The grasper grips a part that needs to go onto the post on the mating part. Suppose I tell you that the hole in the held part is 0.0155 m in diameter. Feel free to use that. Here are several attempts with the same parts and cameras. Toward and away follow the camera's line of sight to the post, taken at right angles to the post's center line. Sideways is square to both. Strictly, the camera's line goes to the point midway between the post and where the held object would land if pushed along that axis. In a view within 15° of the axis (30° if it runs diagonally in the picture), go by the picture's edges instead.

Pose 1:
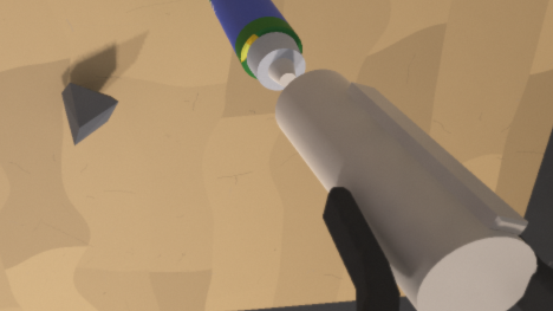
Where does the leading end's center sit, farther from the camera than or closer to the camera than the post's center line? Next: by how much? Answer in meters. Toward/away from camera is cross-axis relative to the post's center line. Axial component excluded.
Closer, 0.007 m
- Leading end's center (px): x=313, y=104
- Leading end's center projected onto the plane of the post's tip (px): x=282, y=58

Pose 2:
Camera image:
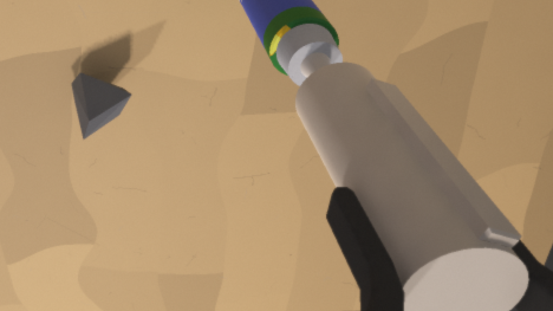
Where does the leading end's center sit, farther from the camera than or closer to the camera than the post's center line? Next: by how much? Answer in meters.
0.000 m
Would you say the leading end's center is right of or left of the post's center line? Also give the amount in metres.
0.000 m
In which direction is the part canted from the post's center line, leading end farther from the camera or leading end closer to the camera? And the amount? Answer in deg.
0°
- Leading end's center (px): x=335, y=96
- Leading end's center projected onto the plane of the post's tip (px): x=323, y=77

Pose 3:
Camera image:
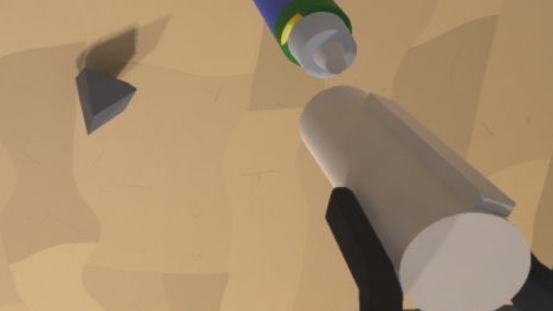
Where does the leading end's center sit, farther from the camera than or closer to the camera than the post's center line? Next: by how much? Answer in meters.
Farther, 0.009 m
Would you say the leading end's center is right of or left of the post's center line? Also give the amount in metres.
Left, 0.007 m
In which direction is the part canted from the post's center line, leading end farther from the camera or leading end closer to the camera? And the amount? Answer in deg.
Farther, 11°
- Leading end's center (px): x=339, y=122
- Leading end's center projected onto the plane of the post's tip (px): x=328, y=105

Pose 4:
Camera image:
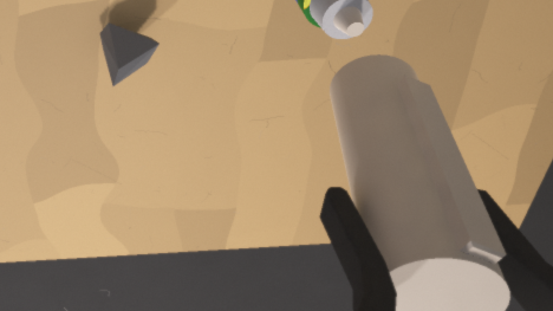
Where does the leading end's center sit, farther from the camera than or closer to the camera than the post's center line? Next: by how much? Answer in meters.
Closer, 0.005 m
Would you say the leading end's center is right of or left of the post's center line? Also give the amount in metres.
Left, 0.004 m
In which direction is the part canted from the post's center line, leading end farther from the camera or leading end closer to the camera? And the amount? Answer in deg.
Farther, 8°
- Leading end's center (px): x=373, y=88
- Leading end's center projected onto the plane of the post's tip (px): x=332, y=26

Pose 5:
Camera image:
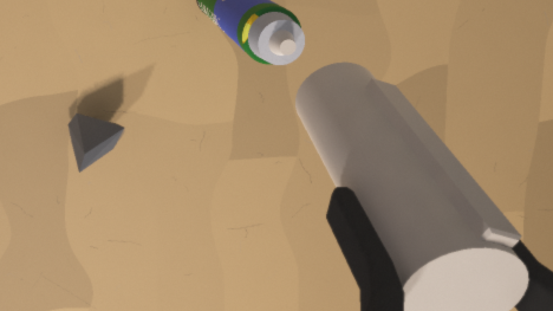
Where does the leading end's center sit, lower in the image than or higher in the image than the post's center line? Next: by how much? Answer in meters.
Lower, 0.004 m
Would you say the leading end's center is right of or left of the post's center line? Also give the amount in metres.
Right, 0.001 m
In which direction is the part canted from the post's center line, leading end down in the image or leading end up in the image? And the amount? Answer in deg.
Up, 14°
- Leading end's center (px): x=335, y=96
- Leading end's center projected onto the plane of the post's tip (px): x=291, y=61
